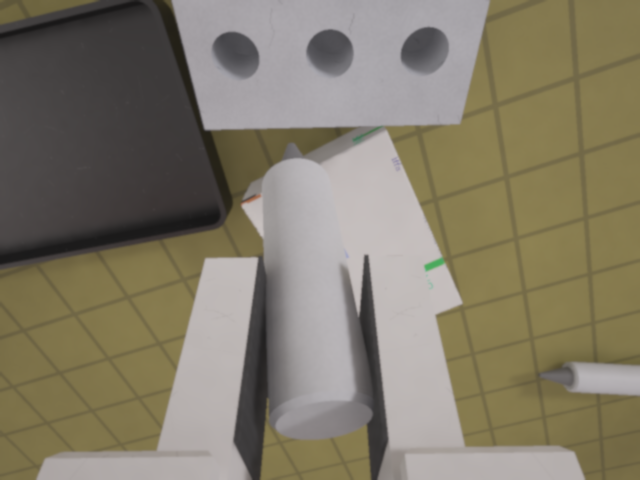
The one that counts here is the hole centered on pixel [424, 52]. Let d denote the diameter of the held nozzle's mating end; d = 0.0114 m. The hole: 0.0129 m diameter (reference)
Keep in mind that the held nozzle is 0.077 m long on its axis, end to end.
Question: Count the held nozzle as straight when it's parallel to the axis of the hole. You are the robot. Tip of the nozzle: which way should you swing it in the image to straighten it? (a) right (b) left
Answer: a
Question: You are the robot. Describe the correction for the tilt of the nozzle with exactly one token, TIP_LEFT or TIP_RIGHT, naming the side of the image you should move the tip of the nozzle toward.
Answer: TIP_RIGHT
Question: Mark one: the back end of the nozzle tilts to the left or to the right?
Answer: right
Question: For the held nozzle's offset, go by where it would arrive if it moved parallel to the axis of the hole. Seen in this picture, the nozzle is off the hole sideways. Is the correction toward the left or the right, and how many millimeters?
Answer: Toward the right, 39.2 mm
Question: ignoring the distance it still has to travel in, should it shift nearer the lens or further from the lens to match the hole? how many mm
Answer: nearer the lens, 13.9 mm
